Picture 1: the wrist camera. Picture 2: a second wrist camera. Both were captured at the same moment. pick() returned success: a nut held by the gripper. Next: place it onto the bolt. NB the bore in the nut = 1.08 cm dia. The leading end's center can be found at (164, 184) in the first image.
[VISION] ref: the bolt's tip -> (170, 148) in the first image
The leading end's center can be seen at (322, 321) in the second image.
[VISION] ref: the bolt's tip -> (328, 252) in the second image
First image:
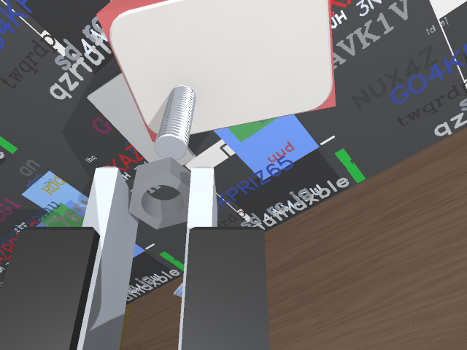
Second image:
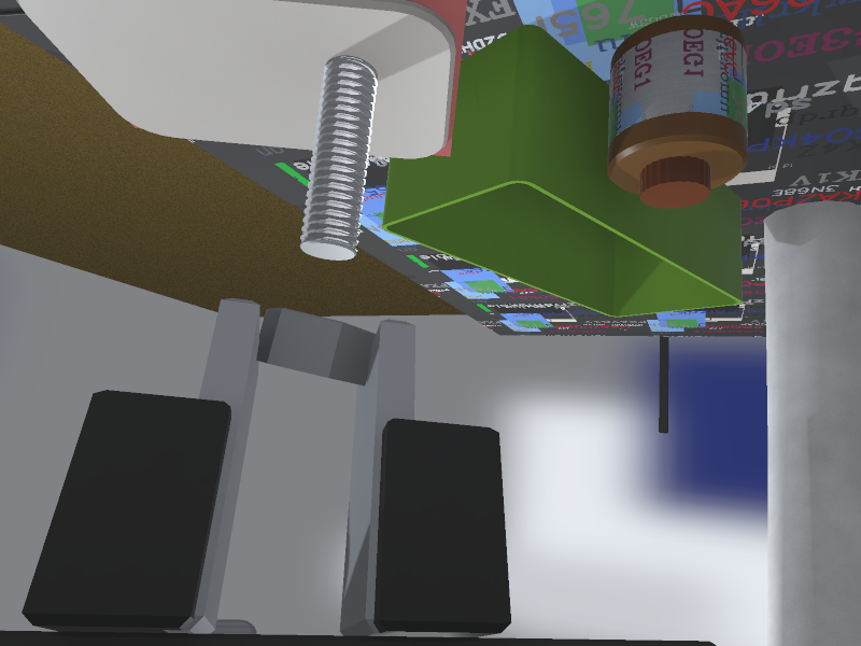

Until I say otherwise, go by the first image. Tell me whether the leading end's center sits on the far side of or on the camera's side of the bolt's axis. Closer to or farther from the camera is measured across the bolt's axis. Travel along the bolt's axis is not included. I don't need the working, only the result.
far side

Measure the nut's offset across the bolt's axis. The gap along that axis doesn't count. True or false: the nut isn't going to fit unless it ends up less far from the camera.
True

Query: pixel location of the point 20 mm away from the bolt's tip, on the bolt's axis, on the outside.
(159, 192)

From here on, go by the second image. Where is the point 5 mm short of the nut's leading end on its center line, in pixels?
(314, 351)

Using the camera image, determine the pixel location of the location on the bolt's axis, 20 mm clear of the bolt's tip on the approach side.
(313, 368)

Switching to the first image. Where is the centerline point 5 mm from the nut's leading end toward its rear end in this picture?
(163, 194)

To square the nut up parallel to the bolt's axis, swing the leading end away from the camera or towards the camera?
towards

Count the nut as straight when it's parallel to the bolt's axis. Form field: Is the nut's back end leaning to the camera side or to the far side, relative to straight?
The back end leans 8° to the camera side.

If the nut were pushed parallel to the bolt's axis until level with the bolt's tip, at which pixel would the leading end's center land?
(170, 157)

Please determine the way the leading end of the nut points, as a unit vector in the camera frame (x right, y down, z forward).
[-0.12, -0.53, 0.84]

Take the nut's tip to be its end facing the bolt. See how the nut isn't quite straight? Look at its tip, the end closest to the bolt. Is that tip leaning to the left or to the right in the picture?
Left

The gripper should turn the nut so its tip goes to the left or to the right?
So the tip goes to the right.

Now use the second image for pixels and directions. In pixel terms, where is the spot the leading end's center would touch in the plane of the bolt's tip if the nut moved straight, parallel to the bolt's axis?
(331, 246)
